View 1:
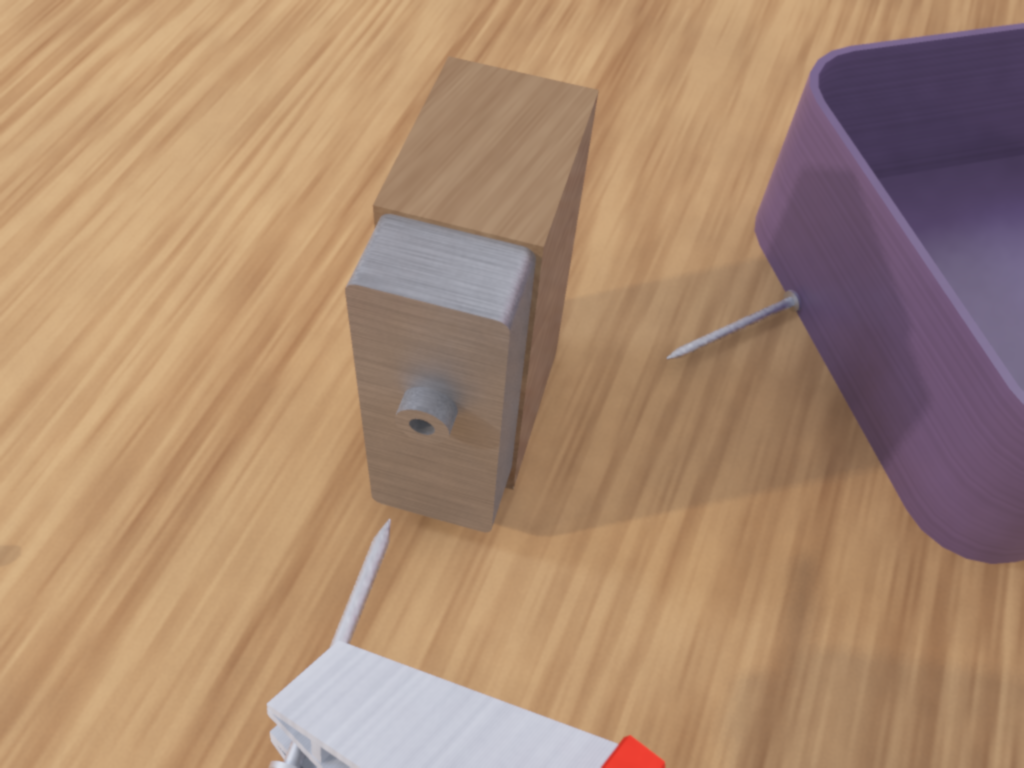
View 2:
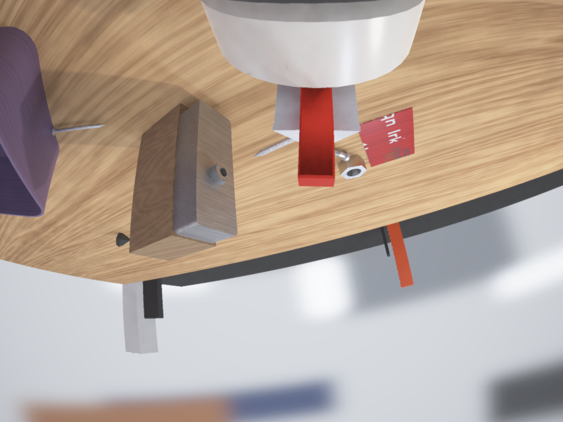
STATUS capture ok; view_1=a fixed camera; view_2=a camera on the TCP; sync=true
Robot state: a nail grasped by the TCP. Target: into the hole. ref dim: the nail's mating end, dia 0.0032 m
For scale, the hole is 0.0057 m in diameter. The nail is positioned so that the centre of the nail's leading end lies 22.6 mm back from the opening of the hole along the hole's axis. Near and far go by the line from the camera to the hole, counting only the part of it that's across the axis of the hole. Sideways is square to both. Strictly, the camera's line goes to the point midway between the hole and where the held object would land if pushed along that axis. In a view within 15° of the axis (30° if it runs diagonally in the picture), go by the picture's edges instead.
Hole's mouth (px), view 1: x=421, y=426
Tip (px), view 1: x=389, y=519
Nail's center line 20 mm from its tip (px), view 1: x=352, y=613
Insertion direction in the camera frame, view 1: [0.27, -0.79, 0.56]
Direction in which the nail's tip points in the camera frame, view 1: [0.27, -0.78, 0.56]
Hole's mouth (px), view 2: x=223, y=172
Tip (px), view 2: x=254, y=156
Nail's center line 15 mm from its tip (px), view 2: x=277, y=145
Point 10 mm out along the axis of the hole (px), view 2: x=236, y=165
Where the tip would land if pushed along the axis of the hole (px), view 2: x=222, y=172
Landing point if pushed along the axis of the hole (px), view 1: x=426, y=426

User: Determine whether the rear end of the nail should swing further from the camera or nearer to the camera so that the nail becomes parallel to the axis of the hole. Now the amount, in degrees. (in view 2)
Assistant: 0 degrees

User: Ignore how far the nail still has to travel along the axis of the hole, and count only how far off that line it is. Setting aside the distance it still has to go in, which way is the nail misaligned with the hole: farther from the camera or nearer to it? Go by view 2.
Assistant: Nearer

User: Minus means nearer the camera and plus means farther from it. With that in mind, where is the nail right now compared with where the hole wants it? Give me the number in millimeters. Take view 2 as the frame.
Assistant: -1 mm

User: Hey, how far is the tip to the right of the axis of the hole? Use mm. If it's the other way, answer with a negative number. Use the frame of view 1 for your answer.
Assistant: +1

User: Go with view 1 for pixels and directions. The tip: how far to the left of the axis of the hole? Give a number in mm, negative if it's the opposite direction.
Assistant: -1
